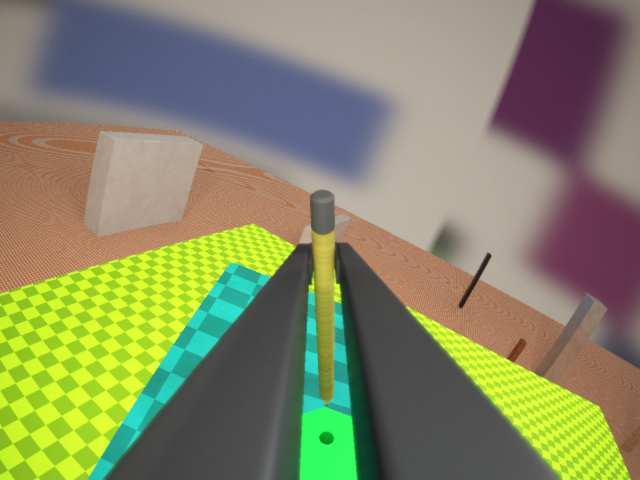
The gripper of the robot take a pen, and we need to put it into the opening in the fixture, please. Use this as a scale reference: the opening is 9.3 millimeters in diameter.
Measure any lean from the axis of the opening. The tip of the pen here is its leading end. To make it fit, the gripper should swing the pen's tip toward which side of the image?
Left
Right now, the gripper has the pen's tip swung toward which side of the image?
Right
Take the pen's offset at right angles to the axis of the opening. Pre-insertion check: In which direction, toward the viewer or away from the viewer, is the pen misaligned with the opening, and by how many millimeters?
Away from the viewer, 4 mm
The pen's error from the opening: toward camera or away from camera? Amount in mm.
Away from camera, 4 mm.
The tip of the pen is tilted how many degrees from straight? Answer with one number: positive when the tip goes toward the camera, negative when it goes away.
-4.2°
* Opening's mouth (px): (326, 437)
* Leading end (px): (326, 405)
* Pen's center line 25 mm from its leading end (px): (326, 383)
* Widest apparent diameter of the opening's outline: 15 px
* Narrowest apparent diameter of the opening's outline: 13 px
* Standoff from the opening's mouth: 33 mm
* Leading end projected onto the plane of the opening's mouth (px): (318, 428)
